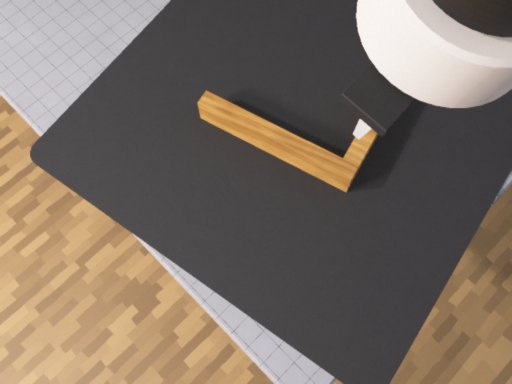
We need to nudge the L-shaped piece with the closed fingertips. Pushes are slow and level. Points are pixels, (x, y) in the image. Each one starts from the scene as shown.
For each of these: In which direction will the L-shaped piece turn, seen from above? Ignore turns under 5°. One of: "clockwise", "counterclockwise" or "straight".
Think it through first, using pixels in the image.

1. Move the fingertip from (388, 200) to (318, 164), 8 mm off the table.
Center of mass: (309, 137)
Looking along the push, its line passes 18 mm left of the center of mass.
Pushing on the left turns it clockwise.
Answer: clockwise

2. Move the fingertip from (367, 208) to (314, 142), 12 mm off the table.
Center of mass: (309, 137)
Looking along the push, its line passes 1 mm right of the center of mass.
That leaves almost no lever to turn it.
Answer: straight

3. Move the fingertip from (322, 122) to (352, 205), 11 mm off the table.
Center of mass: (309, 137)
Looking along the push, its line passes 17 mm left of the center of mass.
Pushing on the left turns it clockwise.
Answer: clockwise

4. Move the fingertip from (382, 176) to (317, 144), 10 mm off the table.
Center of mass: (309, 137)
Looking along the push, its line passes 1 mm left of the center of mass.
That leaves almost no lever to turn it.
Answer: straight

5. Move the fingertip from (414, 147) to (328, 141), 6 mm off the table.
Center of mass: (309, 137)
Looking along the push, its line passes 1 mm right of the center of mass.
That leaves almost no lever to turn it.
Answer: straight
